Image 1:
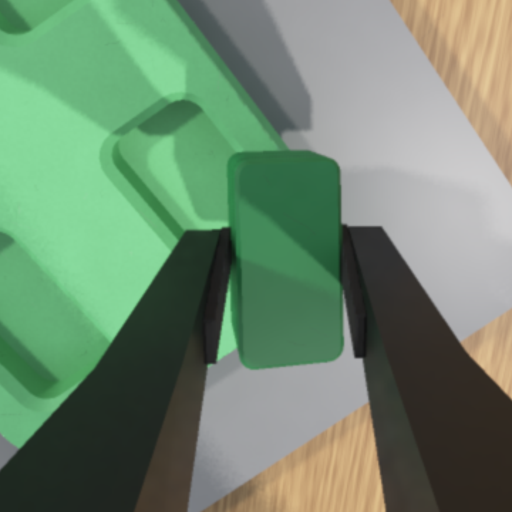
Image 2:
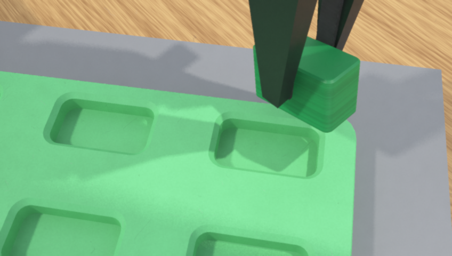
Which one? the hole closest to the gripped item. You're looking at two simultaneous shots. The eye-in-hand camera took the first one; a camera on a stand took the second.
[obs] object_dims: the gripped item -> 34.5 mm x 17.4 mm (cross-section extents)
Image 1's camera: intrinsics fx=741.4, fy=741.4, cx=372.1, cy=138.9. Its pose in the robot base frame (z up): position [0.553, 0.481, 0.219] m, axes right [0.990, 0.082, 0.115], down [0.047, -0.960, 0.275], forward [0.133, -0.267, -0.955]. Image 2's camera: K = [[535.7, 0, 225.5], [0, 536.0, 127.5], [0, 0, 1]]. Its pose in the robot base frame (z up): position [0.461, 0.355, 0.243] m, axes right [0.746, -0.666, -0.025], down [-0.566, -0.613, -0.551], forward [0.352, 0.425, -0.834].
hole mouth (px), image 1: (202, 196)
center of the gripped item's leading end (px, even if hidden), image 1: (274, 240)
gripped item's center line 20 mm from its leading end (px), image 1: (289, 261)
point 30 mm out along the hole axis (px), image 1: (184, 258)
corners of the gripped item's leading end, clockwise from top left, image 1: (230, 155), (314, 152), (317, 321), (234, 328)
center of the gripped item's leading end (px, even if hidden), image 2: (304, 102)
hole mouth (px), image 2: (267, 143)
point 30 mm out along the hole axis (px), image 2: (270, 95)
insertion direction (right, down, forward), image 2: [0.02, 0.55, 0.83]
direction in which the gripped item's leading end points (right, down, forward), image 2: [0.09, 0.74, 0.66]
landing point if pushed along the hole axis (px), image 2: (300, 125)
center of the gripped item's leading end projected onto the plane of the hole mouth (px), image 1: (275, 211)

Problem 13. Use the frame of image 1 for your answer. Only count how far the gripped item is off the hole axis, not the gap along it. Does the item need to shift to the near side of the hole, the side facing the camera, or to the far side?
near

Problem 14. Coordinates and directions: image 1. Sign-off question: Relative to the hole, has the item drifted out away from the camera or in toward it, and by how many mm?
Out away from the camera, 1 mm

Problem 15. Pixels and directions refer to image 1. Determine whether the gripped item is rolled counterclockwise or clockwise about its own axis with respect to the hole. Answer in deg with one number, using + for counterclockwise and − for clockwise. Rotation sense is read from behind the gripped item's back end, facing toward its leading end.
-35

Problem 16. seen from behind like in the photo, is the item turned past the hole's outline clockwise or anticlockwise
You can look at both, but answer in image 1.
clockwise

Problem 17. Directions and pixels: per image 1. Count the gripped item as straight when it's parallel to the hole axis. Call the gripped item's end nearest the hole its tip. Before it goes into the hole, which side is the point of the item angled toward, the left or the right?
It's angled toward the left.

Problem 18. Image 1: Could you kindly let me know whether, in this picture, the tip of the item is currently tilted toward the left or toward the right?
The tip is tilted toward the left.

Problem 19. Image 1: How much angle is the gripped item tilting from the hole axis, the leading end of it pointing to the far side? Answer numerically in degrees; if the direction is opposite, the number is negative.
+14

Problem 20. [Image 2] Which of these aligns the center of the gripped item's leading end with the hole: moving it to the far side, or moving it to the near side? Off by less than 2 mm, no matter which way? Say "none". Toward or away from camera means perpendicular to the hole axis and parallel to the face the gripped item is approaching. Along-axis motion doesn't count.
near side

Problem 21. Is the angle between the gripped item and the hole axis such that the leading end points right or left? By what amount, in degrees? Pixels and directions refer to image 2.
right, 6 deg

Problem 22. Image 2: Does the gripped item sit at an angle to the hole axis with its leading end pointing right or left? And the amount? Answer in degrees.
right, 6 deg

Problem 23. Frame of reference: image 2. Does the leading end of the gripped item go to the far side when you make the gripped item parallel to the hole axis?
yes

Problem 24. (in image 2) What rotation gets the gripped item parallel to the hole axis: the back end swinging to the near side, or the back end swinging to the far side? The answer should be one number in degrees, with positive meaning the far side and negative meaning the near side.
-14
